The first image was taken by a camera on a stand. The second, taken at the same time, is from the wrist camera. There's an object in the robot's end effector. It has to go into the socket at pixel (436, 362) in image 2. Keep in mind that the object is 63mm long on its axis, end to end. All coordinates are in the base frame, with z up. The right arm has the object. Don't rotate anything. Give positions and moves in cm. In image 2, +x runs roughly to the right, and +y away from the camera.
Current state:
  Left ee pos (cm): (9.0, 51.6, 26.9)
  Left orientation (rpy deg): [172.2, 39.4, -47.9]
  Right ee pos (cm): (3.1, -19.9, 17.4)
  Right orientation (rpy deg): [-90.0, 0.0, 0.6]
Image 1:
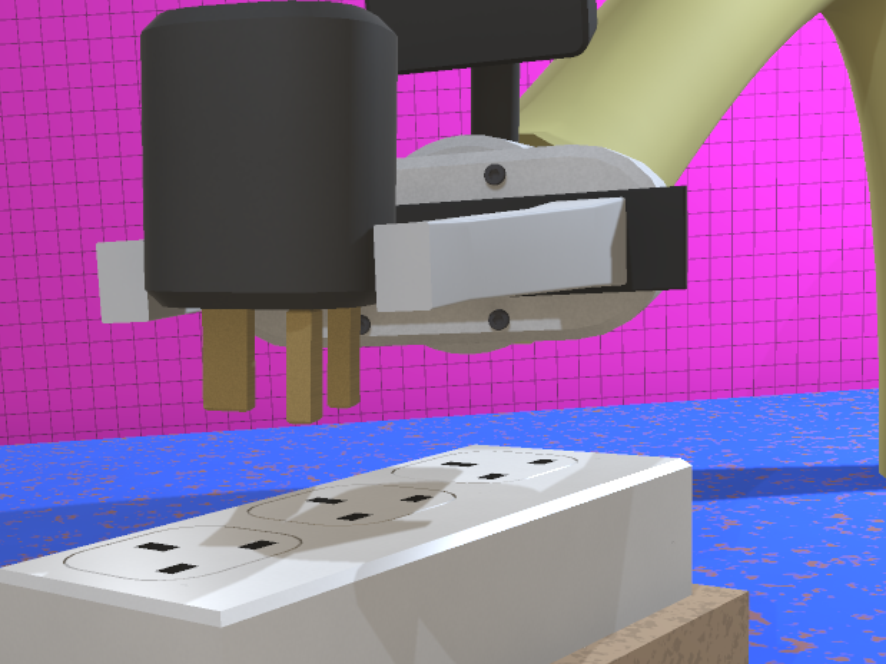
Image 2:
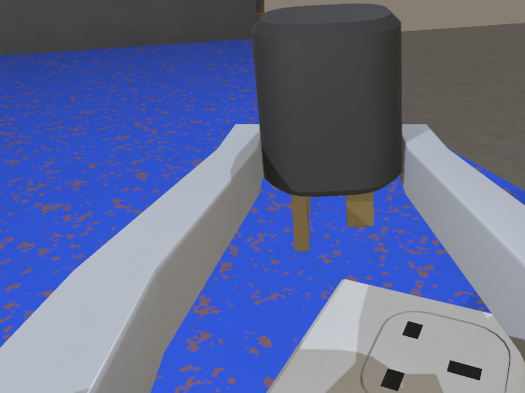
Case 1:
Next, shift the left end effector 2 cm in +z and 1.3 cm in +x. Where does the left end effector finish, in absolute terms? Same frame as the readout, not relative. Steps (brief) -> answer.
Now at (9.0, 51.6, 26.9)
Move by (1.3, 0.0, 2.0)
x: 9.0 + 1.3 = 10.3
y: 51.6 + 0.0 = 51.6
z: 26.9 + 2.0 = 28.9
Final answer: (10.3, 51.6, 28.9)
